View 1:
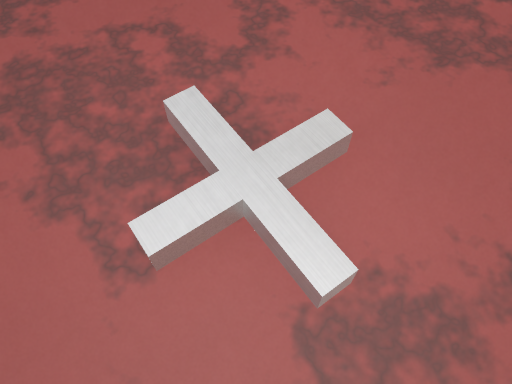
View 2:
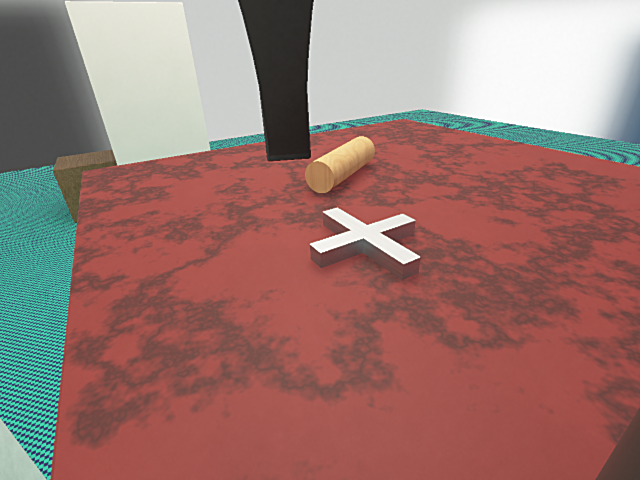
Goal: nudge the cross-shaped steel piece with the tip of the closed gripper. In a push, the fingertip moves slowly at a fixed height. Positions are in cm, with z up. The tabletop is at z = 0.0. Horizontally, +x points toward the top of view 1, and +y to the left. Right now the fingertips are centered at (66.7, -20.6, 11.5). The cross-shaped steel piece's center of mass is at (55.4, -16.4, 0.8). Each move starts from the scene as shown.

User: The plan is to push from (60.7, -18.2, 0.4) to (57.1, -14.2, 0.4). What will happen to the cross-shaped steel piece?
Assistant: It slides, and turns counterclockwise by about 25° (seen from above).

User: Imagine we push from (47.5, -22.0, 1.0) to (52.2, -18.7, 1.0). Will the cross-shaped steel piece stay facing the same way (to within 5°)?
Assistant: Yes

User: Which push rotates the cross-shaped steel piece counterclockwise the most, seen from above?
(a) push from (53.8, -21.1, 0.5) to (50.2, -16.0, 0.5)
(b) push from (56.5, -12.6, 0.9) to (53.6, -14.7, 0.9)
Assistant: (b)

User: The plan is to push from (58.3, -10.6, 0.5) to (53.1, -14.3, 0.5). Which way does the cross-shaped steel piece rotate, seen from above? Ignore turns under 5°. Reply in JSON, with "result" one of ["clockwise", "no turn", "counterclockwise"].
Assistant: {"result": "counterclockwise"}

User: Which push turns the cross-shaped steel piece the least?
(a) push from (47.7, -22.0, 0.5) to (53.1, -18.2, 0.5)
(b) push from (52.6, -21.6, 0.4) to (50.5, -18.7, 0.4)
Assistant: (a)
